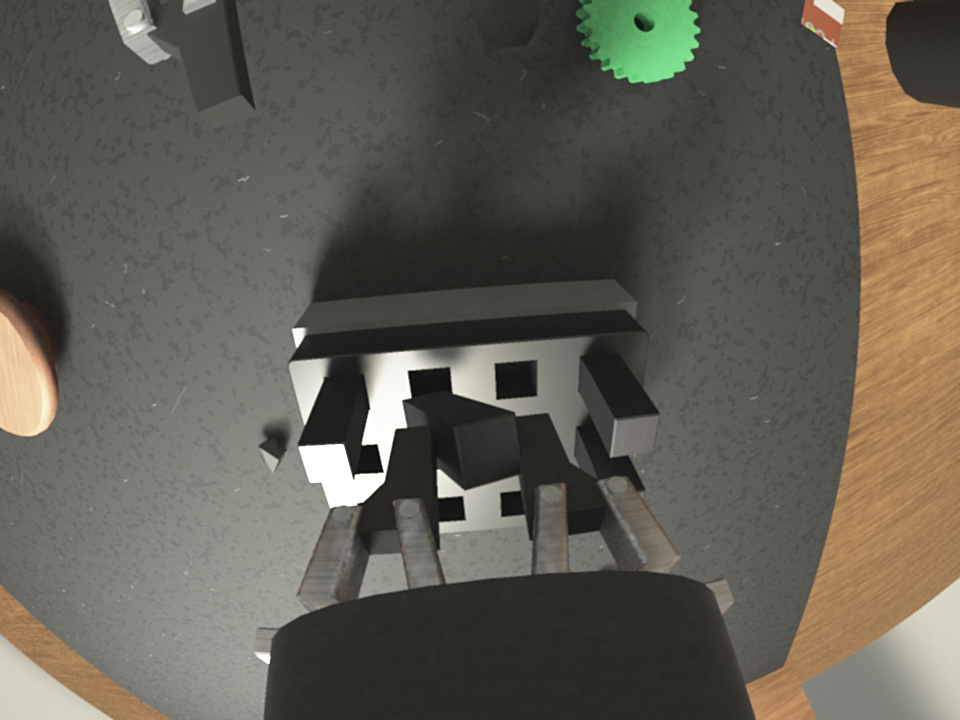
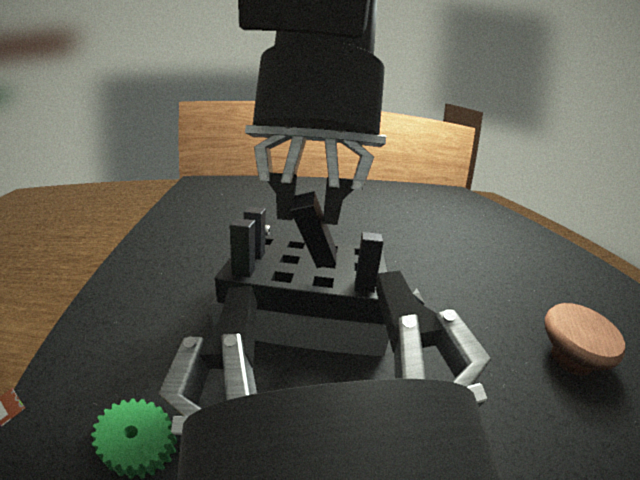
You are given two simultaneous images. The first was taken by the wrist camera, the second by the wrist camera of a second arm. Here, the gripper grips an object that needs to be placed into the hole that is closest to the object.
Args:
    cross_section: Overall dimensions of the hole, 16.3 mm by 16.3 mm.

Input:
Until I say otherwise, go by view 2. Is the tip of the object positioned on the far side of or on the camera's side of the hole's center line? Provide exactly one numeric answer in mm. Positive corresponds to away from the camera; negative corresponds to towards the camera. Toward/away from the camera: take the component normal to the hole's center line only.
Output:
0

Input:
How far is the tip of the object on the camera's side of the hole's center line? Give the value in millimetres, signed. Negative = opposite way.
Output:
0

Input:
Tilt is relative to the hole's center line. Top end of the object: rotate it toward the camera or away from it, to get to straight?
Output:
Away

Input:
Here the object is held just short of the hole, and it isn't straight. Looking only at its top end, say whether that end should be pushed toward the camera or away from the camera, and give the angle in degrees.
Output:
Away from the camera, 23°

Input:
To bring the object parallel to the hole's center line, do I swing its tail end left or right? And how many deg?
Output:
right, 19°

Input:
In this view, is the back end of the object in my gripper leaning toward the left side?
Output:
Yes

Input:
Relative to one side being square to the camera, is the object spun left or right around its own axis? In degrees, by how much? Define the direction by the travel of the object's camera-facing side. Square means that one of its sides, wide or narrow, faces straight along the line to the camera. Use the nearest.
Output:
left, 18°
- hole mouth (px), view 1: (430, 387)
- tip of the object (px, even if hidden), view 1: (426, 416)
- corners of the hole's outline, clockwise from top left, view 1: (407, 370), (450, 366), (453, 403), (412, 407)
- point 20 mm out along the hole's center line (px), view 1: (430, 416)
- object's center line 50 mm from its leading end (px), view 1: (477, 444)
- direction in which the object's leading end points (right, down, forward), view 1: [-0.36, -0.03, 0.93]
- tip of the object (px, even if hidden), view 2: (327, 259)
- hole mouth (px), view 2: (323, 281)
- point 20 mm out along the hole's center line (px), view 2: (325, 259)
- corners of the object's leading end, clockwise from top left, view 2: (318, 254), (336, 251), (336, 265), (317, 268)
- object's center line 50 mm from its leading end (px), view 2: (306, 210)
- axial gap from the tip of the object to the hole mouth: 20 mm
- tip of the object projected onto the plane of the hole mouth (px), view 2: (324, 282)
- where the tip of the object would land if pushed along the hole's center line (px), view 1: (427, 387)

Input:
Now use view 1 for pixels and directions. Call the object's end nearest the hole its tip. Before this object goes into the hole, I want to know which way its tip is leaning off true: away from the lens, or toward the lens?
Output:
Away from the lens

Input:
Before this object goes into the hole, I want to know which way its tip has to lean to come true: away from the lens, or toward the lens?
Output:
Toward the lens

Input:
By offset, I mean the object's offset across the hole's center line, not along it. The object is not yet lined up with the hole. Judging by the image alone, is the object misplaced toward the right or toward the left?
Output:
Toward the left

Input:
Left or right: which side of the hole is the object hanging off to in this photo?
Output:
left
